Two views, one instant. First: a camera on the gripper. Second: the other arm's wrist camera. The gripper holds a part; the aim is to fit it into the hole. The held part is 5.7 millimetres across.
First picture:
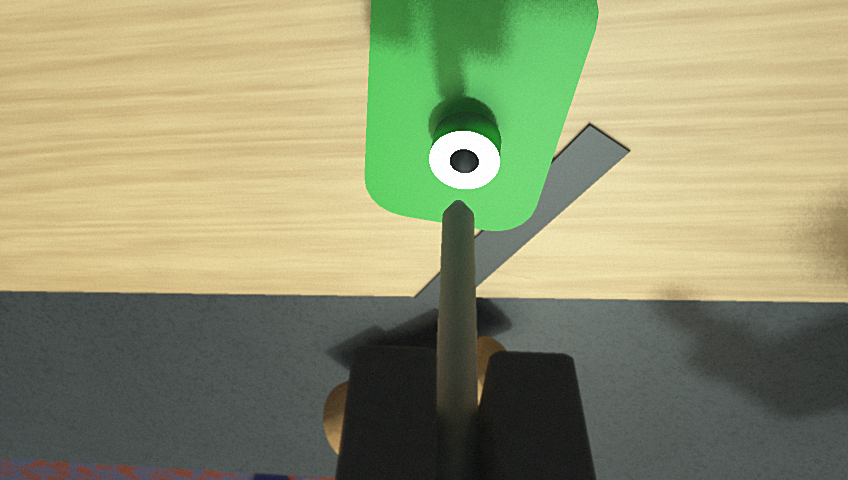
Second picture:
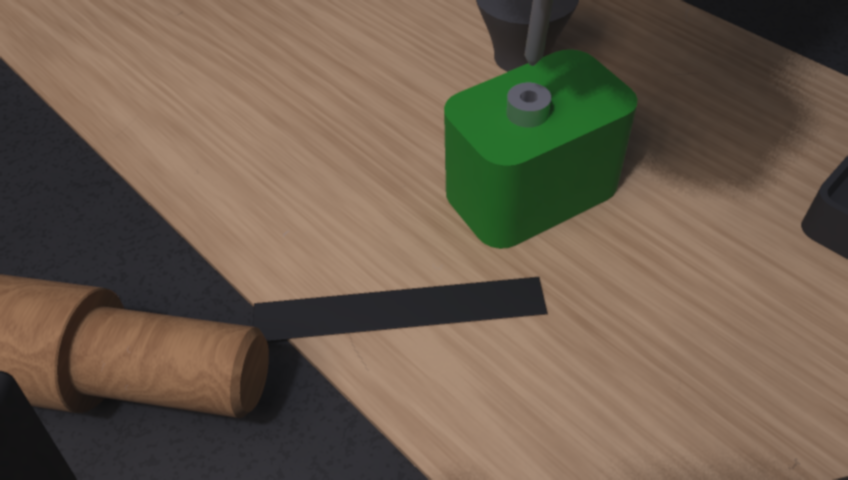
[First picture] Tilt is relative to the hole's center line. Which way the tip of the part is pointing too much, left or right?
It points too much to the left.
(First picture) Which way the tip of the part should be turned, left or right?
It should be turned to the right.
